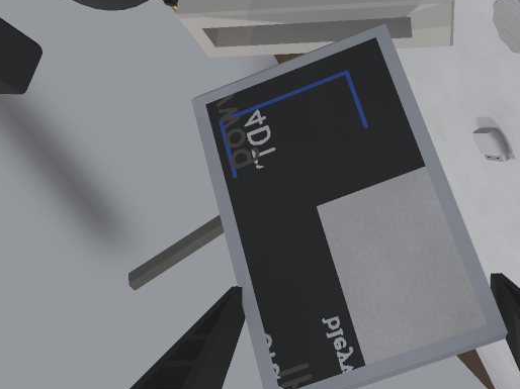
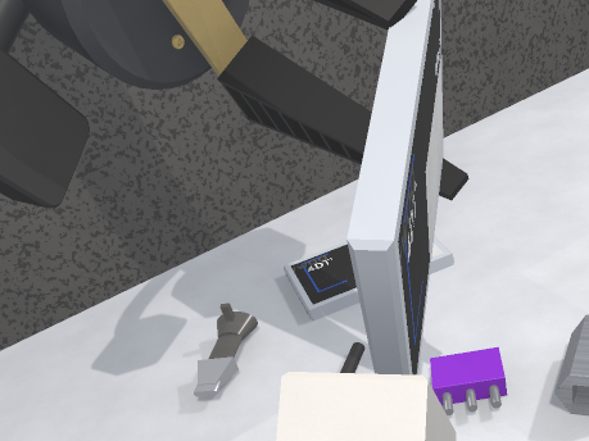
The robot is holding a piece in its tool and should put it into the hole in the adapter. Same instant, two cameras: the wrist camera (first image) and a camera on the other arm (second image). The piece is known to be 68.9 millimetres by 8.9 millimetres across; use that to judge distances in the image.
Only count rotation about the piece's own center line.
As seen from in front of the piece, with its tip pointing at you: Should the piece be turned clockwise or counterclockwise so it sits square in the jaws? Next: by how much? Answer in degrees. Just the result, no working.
Counterclockwise, 9°
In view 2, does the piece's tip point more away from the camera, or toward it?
Toward
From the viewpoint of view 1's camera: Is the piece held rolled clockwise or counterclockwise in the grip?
Counterclockwise
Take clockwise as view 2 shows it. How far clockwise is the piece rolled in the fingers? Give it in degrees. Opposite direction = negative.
9
